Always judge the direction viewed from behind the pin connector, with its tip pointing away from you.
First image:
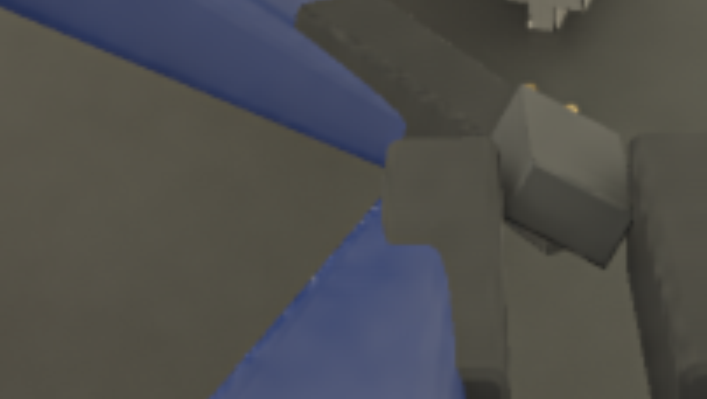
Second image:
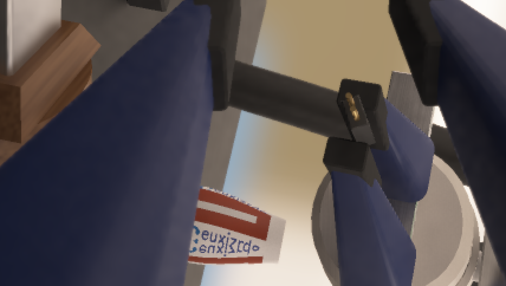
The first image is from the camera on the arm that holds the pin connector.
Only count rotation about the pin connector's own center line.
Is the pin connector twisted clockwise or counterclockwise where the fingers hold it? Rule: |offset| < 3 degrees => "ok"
Clockwise

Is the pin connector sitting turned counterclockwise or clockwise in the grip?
Clockwise
